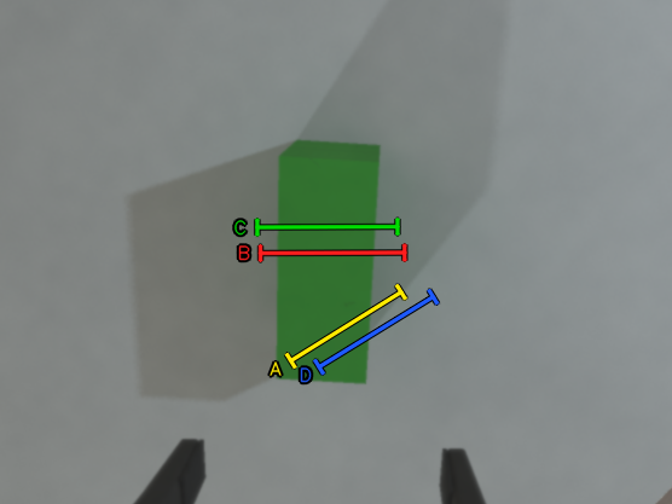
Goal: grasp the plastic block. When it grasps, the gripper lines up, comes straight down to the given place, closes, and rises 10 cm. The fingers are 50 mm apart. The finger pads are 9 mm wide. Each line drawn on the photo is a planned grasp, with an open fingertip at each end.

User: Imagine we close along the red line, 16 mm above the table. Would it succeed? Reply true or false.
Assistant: true
